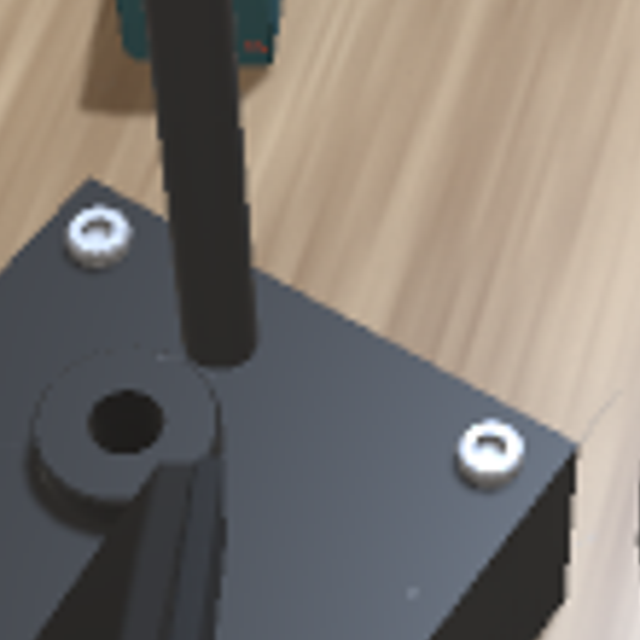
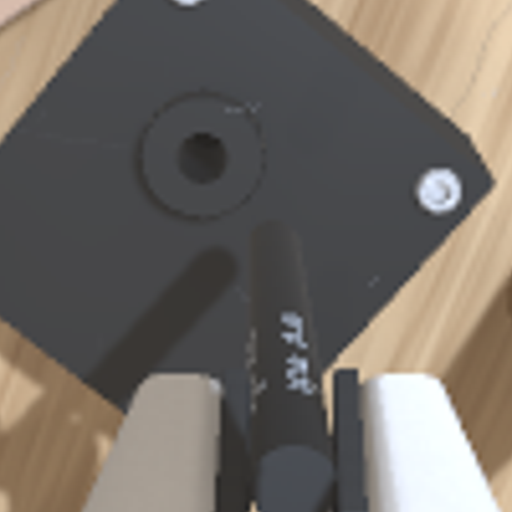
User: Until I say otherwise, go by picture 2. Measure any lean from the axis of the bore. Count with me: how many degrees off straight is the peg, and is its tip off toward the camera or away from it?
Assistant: 5 degrees, away from the camera.

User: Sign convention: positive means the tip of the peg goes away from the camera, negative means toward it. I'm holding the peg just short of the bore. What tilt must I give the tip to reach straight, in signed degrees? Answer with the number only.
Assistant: -5

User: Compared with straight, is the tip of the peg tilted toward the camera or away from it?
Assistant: The tip is tilted 5° away from the camera.

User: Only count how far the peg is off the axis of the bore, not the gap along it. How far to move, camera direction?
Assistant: 5.0 mm toward the camera.

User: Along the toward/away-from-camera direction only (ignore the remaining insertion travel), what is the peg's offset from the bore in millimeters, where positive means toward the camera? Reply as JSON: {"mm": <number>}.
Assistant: {"mm": -5.0}

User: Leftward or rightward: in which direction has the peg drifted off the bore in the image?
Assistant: Rightward

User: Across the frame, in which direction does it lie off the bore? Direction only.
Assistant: right
